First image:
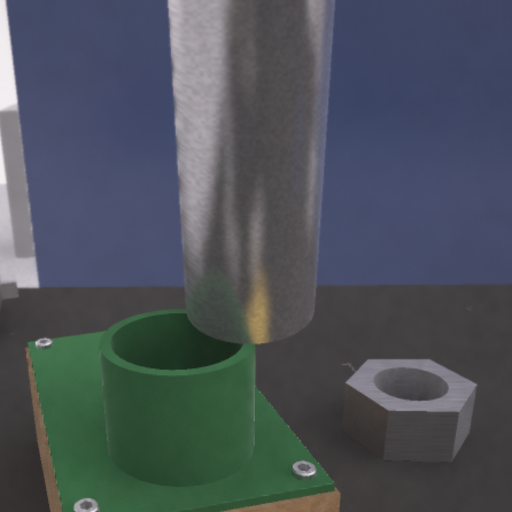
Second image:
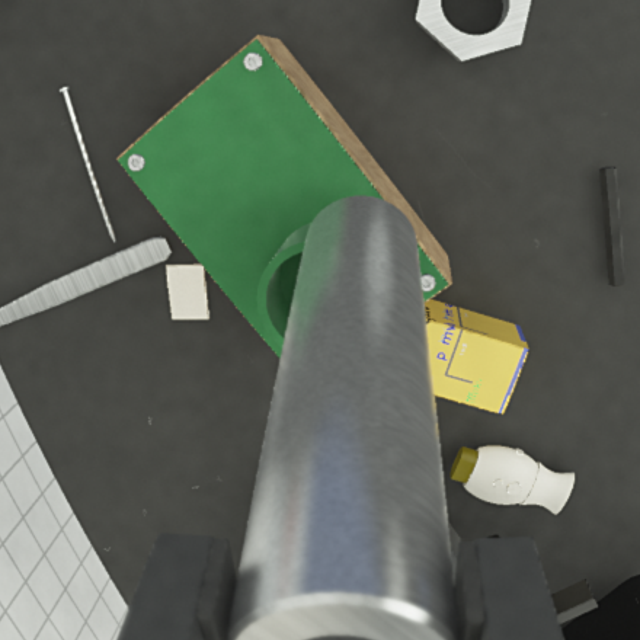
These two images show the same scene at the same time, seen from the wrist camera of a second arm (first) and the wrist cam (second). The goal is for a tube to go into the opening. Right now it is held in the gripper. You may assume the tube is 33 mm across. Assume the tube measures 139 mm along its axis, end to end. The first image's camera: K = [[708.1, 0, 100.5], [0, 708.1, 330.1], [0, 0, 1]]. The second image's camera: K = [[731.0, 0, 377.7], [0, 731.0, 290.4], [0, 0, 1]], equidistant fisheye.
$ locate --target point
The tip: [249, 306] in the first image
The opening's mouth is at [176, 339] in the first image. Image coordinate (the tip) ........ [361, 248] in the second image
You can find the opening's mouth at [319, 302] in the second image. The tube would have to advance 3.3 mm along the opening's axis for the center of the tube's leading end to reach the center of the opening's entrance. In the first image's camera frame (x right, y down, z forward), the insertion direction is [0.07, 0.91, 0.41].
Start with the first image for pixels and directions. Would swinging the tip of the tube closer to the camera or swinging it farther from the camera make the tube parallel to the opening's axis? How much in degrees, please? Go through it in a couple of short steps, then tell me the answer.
If it were straight, the tube would be seen about 67° from end-on
It's seen about 56° from end-on
Its rear end leans 67 - 56 = 11° closer to the camera, so its tip points farther from the camera
=> 11° closer
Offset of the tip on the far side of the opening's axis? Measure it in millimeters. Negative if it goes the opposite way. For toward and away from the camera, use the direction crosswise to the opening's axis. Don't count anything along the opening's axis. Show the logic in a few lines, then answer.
The first image: tip at [249, 306], opening at [176, 339]
The second image: tip at [361, 248], opening at [319, 302]
Let g be the gap along the axis, d the offset away from the first image's camera, and s the offset to the right in the first image
s ≈ 18.5 mm
In the first image it looks 8.0 mm out along the axis: 0.91 g + 0.42 d - 0.02 s = 8.0
In the second image it looks -19.4 mm out along the axis: 0.33 g - 0.71 d - 0.62 s = -19.4
Solving: g = 3.3 mm, d = 12.7 mm
=> 12.7
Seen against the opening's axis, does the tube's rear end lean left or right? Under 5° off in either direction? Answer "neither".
neither
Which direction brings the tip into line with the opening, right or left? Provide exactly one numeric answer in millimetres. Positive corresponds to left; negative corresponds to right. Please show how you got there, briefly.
Tip at [249, 306], opening at [176, 339]
Gap along the axis ≈ 3.3 mm
Pushed straight in, it lands at [248, 318]
Its miss has a component of 72.6 px right
Scale that way ≈ 3.92 px/mm
Offset = 72.6 / 3.92 = 18.5 mm
=> 18.5
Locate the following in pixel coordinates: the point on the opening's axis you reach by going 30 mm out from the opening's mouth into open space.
[172, 223]
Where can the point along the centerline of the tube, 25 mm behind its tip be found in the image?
[249, 220]
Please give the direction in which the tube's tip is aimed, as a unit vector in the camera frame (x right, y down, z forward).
[0.12, 0.81, 0.57]
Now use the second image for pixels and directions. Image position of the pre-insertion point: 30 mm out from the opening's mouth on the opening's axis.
[305, 337]
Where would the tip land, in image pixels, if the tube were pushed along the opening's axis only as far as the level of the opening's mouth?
[362, 245]
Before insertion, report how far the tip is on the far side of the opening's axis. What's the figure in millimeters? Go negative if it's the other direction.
-21.5
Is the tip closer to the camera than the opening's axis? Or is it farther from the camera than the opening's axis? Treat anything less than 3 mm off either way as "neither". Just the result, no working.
closer
